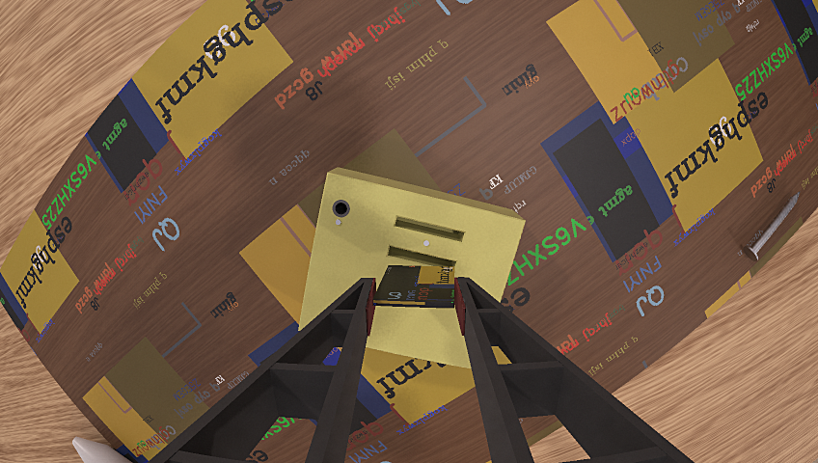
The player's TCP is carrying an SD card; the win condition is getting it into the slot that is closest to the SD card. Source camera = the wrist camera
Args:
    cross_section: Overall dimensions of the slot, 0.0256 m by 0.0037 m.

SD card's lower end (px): (421, 268)
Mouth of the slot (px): (422, 258)
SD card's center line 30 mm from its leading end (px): (413, 301)
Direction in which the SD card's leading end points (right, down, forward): [0.10, -0.25, 0.96]
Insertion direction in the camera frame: [0.01, -0.23, 0.97]
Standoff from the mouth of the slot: 5.7 mm
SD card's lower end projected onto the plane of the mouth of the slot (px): (421, 263)
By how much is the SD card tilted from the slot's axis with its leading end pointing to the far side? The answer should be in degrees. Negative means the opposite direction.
-1
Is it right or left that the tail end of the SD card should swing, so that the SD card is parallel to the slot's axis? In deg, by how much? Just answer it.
Right, 6°
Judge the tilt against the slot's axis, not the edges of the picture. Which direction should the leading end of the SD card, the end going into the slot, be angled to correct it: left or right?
left
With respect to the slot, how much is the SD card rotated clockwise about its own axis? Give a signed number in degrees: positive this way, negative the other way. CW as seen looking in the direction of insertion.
-14
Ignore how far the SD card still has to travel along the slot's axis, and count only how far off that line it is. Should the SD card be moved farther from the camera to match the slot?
No
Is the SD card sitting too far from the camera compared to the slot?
Yes
